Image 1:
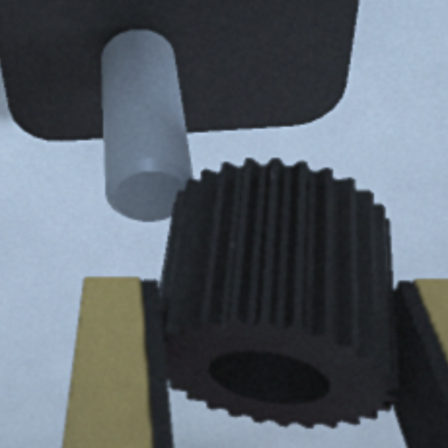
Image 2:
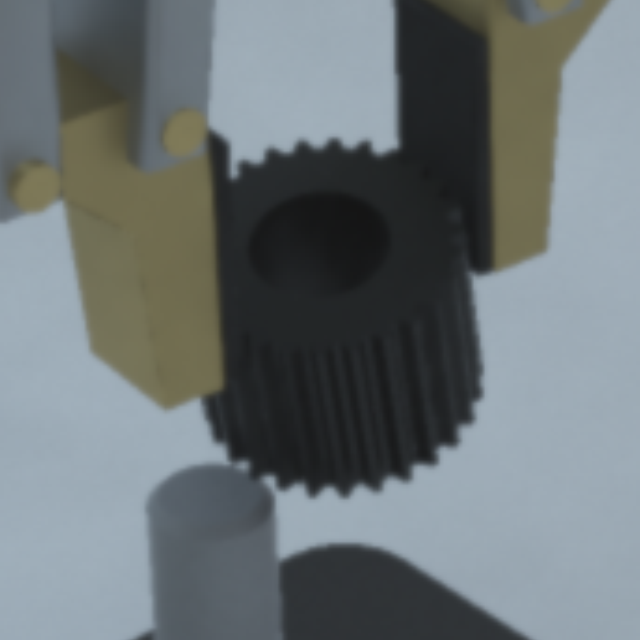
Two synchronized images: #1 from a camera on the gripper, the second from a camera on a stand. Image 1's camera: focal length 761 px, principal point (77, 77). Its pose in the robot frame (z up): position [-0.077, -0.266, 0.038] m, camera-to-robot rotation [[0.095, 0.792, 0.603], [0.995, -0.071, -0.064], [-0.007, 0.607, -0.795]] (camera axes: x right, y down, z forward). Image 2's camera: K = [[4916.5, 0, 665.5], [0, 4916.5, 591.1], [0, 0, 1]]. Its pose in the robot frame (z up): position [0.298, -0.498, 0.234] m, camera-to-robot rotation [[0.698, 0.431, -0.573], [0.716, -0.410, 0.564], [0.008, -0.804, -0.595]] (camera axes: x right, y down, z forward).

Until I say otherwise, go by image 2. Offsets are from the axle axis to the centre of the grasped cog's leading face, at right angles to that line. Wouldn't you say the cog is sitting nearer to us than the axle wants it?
No
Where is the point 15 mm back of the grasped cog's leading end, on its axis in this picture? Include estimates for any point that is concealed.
(326, 284)
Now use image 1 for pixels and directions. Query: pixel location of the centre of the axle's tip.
(150, 197)
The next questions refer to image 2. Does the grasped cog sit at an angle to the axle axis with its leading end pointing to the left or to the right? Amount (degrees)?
5.0 degrees right
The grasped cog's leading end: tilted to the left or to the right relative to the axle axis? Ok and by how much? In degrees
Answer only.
5.0 degrees right
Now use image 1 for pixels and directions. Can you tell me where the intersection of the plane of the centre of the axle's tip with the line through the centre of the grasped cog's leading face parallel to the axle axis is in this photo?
(270, 195)
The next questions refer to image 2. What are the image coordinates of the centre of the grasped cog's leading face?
(343, 388)
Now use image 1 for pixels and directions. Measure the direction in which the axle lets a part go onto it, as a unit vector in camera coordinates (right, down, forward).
[0.01, -0.61, 0.79]
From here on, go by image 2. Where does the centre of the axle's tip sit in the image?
(210, 493)
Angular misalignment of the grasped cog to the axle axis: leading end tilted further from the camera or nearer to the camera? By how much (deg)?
15.2 degrees further
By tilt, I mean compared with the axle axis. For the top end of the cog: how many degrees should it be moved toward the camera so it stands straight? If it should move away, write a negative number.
-15.2°
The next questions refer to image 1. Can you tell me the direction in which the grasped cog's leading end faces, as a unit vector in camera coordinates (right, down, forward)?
[0.22, -0.72, 0.66]
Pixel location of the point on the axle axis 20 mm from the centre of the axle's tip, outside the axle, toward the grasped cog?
(162, 325)
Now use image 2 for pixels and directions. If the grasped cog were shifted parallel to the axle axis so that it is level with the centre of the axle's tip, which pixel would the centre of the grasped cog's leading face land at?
(344, 431)
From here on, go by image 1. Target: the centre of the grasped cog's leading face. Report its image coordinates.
(277, 222)
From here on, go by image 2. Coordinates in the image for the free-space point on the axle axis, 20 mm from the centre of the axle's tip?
(199, 315)
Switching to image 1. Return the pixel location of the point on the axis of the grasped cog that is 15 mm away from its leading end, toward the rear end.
(270, 331)
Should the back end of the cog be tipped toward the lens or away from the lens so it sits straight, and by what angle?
Toward the lens, 6.9°
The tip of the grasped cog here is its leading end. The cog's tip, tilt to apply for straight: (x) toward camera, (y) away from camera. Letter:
y
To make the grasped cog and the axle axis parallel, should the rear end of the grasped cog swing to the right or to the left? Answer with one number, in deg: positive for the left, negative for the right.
-14.5
